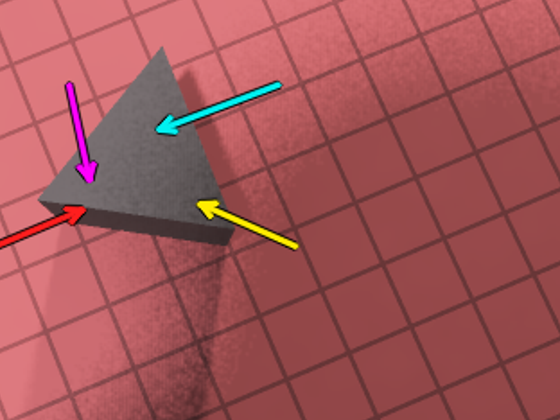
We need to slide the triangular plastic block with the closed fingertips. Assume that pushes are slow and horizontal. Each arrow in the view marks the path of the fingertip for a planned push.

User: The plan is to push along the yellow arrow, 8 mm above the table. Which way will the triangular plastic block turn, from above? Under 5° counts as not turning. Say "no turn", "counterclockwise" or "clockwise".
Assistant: clockwise
